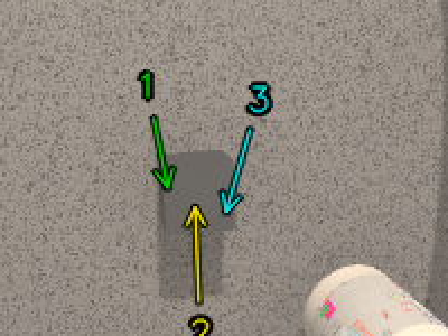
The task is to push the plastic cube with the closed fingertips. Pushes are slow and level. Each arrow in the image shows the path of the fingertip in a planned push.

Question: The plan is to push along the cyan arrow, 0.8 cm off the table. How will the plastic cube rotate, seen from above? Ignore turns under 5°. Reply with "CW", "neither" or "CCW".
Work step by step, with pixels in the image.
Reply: The push goes from [250, 129] to [226, 212].
In the image, it goes mostly down.
The center of mass is at [195, 190].
The push's line passes right of the center of mass.
Pushing down, right of the center of mass, turns it clockwise.
Answer: CW
